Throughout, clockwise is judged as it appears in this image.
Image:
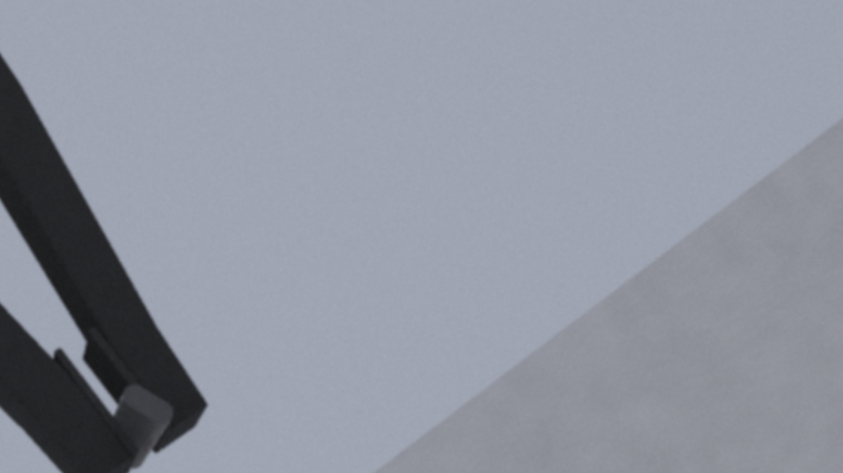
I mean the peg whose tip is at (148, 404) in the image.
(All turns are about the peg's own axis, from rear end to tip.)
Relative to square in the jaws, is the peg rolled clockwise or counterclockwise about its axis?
counterclockwise
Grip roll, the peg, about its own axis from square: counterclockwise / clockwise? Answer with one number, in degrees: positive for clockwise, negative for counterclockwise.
-23
